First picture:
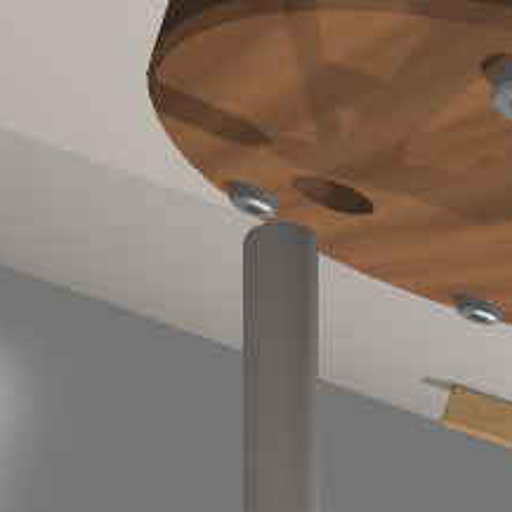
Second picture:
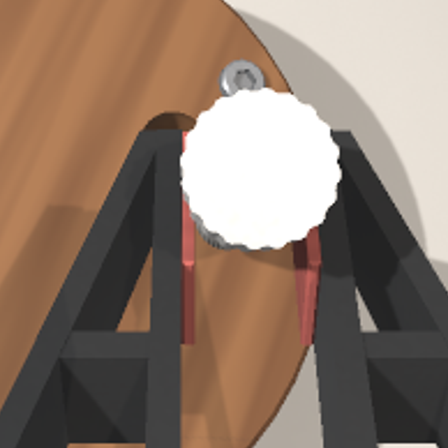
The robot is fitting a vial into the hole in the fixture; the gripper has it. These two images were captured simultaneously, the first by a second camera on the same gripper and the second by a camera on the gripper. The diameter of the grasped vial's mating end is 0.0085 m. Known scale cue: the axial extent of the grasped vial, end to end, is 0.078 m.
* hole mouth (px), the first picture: [332, 196]
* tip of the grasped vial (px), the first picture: [280, 236]
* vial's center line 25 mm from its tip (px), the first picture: [280, 454]
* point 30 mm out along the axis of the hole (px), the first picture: [252, 426]
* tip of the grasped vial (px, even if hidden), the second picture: [227, 217]
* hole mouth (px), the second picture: [175, 149]
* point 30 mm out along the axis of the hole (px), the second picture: [256, 88]
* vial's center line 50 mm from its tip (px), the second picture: [242, 193]
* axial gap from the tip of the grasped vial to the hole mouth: 0.0094 m
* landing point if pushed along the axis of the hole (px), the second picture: [203, 230]
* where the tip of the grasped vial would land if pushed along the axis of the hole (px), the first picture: [308, 154]
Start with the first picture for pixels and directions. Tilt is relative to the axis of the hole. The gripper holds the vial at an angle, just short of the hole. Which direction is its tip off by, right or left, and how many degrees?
Left, 19 degrees
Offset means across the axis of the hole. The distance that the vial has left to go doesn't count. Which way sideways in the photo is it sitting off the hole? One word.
left
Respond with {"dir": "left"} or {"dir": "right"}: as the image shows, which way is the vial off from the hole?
{"dir": "left"}
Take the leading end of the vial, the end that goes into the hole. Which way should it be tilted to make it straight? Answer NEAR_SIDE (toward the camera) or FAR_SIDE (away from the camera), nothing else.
NEAR_SIDE
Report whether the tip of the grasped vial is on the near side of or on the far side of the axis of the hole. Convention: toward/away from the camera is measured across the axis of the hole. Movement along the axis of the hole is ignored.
near side
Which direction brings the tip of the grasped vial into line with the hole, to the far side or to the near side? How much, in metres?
far side, 0.0109 m
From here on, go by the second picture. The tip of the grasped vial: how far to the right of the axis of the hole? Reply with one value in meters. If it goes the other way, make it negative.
0.0040
